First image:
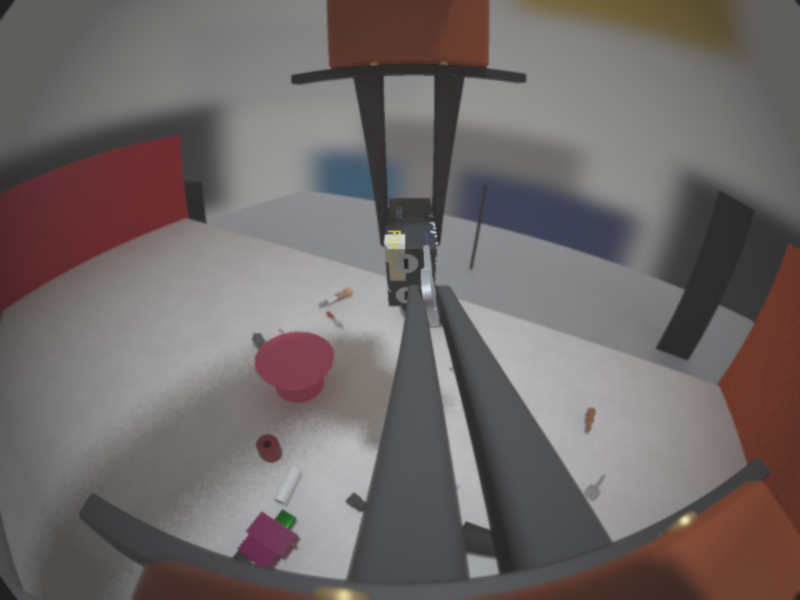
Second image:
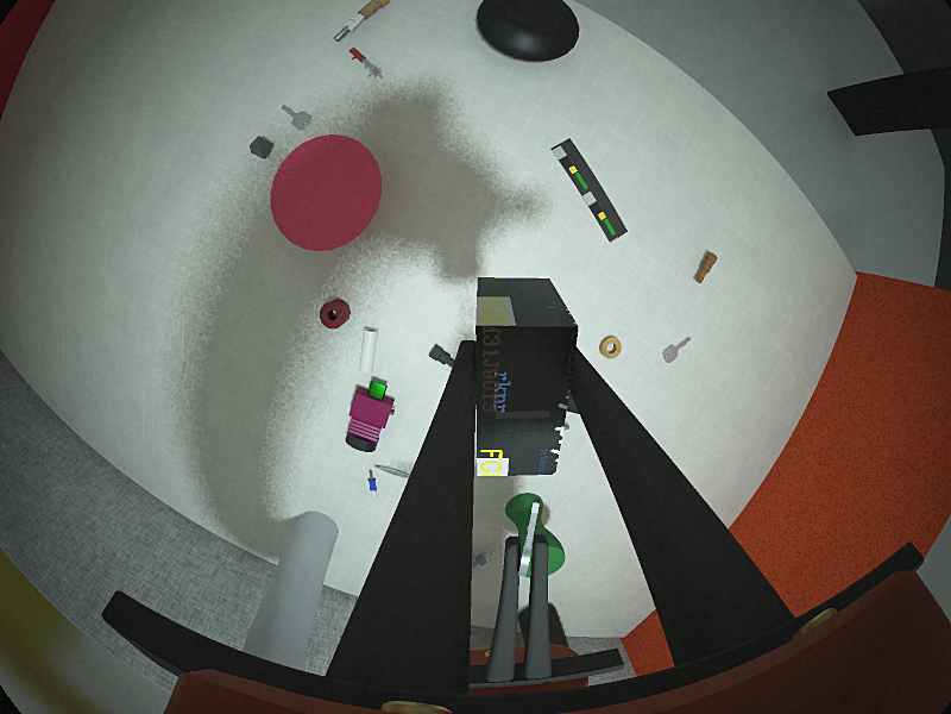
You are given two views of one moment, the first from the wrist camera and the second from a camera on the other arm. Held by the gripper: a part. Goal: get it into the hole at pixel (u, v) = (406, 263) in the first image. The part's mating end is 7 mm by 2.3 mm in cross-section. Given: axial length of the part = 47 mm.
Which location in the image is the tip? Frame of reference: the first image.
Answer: [426, 248]
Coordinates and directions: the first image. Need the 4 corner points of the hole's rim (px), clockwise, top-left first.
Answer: [403, 258], [408, 258], [408, 269], [403, 269]
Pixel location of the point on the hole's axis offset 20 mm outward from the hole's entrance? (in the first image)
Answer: [406, 287]
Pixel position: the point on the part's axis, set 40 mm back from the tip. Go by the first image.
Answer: [430, 303]
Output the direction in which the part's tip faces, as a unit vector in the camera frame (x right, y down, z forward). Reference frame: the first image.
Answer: [0.02, -0.67, 0.74]
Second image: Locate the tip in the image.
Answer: [536, 500]
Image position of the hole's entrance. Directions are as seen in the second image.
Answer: [507, 457]
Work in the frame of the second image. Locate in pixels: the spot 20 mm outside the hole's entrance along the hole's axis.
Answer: [505, 490]
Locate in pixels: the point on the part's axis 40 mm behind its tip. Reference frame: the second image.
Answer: [525, 555]
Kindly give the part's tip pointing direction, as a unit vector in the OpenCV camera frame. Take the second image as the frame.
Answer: [0.01, -0.89, -0.46]
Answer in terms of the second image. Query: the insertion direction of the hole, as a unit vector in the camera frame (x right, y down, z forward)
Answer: [0.00, -0.88, -0.47]
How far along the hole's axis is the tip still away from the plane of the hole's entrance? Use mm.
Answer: 8 mm
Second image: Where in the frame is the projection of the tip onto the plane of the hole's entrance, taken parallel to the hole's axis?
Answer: [538, 486]
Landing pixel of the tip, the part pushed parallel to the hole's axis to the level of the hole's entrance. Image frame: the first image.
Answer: [426, 239]
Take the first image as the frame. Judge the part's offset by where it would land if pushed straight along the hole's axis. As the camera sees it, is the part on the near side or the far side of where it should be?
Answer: the near side
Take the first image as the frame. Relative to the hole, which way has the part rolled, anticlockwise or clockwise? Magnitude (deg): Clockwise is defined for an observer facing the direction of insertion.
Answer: anticlockwise, 13 degrees
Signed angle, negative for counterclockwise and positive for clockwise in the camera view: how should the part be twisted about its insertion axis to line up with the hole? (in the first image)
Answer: 13°
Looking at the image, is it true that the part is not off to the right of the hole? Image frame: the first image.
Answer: No
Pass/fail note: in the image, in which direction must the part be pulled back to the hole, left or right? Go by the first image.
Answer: Left
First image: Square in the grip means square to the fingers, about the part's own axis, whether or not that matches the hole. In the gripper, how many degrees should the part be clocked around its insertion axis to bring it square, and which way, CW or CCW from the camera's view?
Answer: 15° CW
